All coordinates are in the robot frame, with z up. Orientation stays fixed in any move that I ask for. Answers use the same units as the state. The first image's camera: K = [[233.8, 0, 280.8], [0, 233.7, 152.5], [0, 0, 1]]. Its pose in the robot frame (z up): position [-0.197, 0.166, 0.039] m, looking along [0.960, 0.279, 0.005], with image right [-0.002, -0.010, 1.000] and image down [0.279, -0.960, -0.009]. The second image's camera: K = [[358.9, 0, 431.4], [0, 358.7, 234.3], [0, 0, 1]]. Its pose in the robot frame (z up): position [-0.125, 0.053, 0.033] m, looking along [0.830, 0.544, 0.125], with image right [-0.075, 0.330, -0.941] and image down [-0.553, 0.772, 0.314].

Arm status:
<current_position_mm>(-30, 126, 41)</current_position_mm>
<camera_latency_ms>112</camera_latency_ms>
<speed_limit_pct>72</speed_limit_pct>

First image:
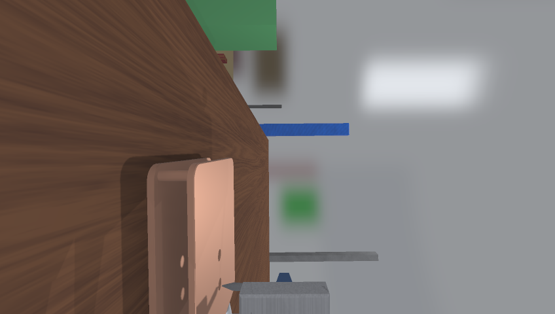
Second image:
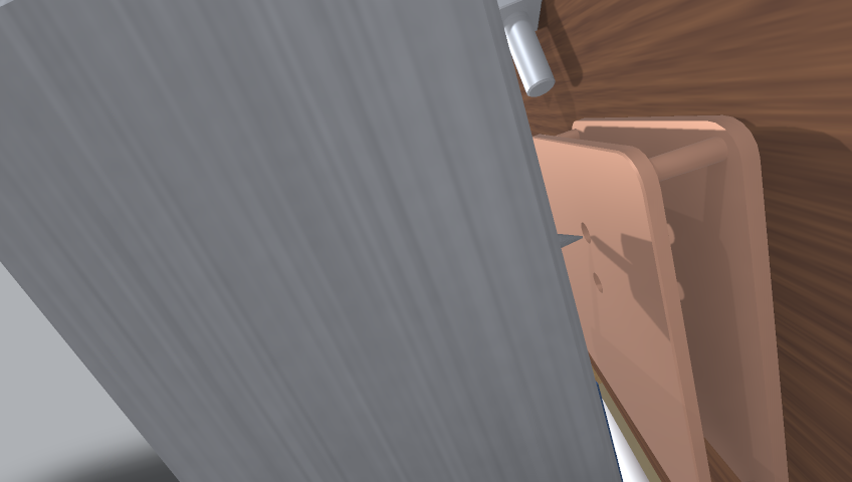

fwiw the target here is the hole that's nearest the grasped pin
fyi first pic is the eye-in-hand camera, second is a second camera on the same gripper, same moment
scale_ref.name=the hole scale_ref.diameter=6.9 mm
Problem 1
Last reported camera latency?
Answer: 112 ms

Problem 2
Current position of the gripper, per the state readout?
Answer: (-30, 126, 41)
